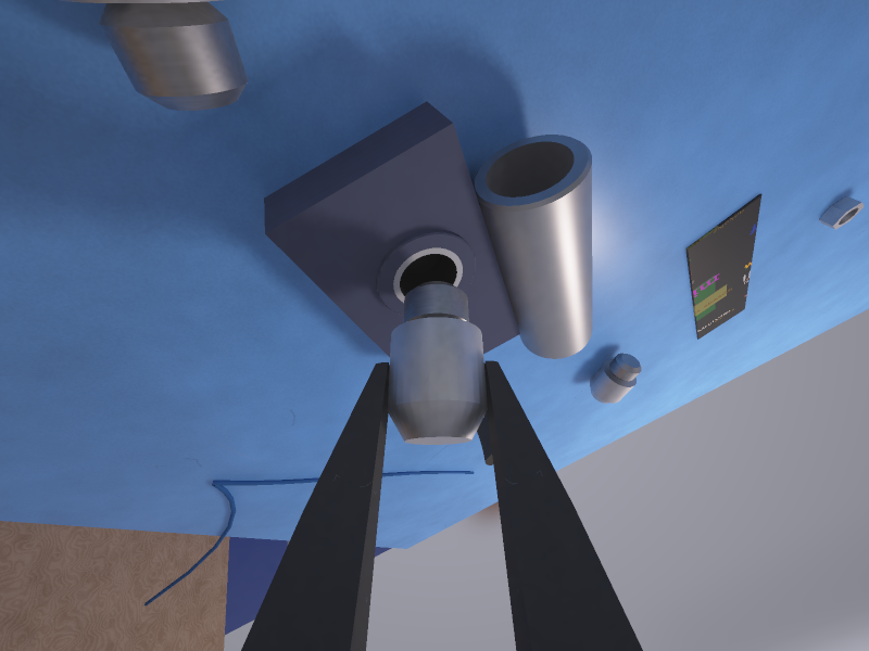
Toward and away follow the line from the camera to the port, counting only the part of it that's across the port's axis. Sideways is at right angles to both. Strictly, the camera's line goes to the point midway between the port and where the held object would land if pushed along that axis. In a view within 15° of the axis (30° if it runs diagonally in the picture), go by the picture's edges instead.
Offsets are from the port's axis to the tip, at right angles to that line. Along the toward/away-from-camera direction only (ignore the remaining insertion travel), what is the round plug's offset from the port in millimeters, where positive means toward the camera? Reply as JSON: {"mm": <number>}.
{"mm": 1.0}

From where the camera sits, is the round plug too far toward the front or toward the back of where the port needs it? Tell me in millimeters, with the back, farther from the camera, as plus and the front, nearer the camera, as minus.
-1.0 mm

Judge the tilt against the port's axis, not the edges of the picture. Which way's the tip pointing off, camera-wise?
Toward the camera.

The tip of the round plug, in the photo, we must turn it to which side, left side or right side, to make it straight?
left

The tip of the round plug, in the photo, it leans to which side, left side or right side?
right

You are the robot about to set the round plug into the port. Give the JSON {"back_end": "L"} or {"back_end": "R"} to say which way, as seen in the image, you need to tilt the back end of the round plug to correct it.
{"back_end": "R"}
